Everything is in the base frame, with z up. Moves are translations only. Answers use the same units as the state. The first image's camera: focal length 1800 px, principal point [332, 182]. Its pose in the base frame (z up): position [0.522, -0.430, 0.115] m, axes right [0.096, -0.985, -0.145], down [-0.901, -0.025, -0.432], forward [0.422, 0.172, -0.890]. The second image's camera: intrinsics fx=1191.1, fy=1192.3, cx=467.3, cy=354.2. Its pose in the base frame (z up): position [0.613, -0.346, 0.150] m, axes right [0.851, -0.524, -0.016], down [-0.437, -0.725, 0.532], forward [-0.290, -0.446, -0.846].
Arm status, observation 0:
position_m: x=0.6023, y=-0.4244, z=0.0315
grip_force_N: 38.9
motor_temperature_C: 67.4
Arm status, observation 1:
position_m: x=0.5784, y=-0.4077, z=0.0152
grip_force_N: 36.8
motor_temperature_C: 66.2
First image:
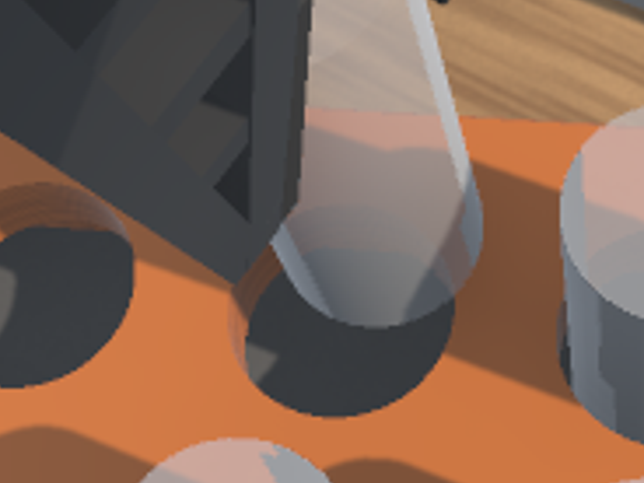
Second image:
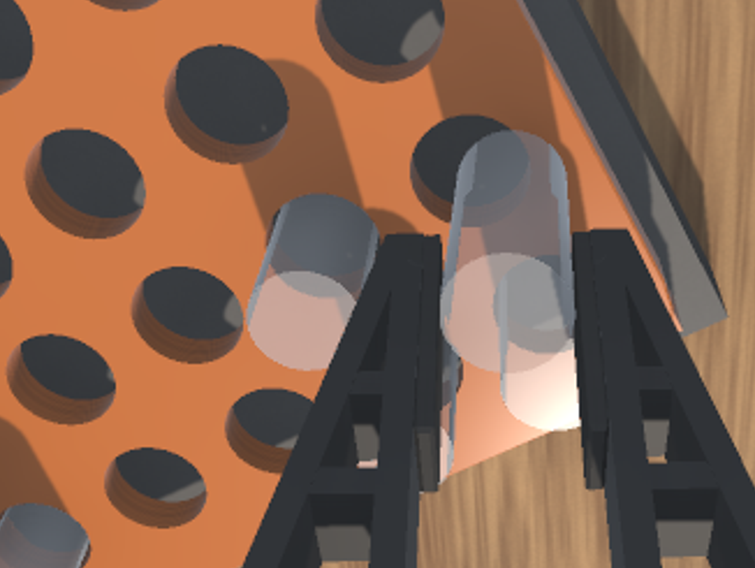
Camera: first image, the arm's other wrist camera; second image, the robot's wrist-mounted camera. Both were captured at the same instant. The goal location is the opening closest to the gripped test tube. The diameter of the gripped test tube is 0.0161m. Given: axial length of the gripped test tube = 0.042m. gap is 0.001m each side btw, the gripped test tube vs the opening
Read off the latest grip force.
36.8 N

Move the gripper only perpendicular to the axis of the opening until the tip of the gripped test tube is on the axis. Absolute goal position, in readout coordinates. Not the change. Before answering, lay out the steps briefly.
Now at x=0.5784, y=-0.4077, z=0.0152
Move by x=-0.0052, y=0.0033, z=0.0000
x: 0.5784 - 0.0052 = 0.5732
y: -0.4077 + 0.0033 = -0.4044
z: 0.0152 + 0.0000 = 0.0152
Final answer: x=0.5732, y=-0.4044, z=0.0152
